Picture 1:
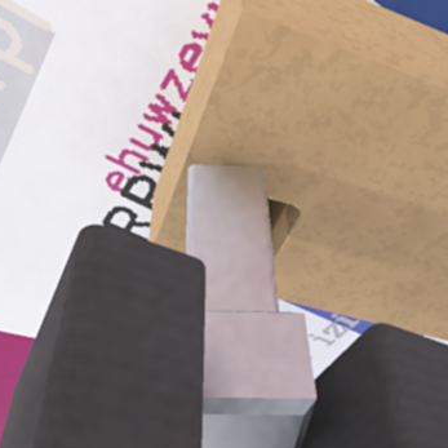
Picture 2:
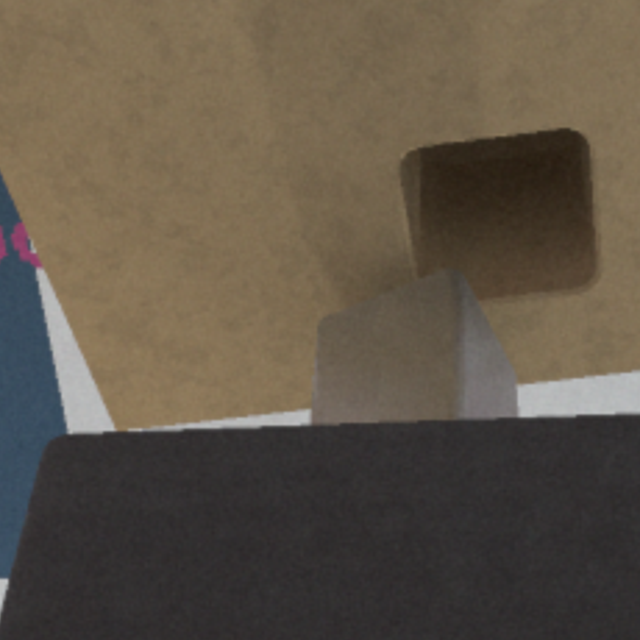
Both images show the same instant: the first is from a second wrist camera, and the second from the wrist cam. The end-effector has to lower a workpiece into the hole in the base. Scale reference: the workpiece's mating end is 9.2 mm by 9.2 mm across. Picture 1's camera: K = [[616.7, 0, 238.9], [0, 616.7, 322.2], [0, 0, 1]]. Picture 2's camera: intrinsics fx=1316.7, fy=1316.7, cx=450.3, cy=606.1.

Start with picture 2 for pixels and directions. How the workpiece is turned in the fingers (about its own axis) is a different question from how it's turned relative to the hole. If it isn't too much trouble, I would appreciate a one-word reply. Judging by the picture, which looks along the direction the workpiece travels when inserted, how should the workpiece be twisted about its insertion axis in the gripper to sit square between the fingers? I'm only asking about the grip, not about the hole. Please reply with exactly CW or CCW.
CW
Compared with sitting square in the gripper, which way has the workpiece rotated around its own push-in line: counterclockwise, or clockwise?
It has rotated counterclockwise, by 23 degrees.
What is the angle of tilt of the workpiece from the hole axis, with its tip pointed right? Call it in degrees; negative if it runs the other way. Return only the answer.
0
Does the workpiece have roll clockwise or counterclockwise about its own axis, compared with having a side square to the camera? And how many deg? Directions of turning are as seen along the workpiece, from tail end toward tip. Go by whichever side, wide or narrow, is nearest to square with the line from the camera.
Counterclockwise, 25°
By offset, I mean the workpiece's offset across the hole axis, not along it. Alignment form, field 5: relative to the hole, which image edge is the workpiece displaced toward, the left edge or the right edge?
Left edge
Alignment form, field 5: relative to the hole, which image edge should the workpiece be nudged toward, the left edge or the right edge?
Right edge
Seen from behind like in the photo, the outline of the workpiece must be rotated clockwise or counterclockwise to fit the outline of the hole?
clockwise
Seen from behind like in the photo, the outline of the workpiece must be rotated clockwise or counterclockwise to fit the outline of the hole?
clockwise
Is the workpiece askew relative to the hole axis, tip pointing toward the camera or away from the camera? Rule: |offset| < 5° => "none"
none
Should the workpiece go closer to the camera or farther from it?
Closer
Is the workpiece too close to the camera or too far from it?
Too far
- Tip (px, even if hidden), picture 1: (224, 193)
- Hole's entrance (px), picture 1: (253, 227)
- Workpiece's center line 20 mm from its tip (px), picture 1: (229, 316)
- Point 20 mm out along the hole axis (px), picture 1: (258, 343)
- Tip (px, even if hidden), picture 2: (418, 347)
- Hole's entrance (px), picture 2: (501, 224)
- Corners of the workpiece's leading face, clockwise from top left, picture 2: (324, 319), (453, 269), (509, 373), (387, 417)
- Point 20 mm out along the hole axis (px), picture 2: (519, 474)
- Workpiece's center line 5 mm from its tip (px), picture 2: (418, 402)
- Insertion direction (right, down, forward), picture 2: [-0.02, -0.77, 0.64]
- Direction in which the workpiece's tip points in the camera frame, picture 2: [-0.02, -0.75, 0.66]
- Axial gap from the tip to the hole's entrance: 2.2 mm
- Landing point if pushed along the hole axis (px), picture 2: (418, 324)
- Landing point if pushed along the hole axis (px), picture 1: (224, 183)
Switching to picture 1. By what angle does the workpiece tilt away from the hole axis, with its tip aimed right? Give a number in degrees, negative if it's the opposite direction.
-1
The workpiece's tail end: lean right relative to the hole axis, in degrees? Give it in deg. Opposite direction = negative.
1
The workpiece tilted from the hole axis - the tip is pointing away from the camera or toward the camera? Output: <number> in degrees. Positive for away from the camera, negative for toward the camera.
-1
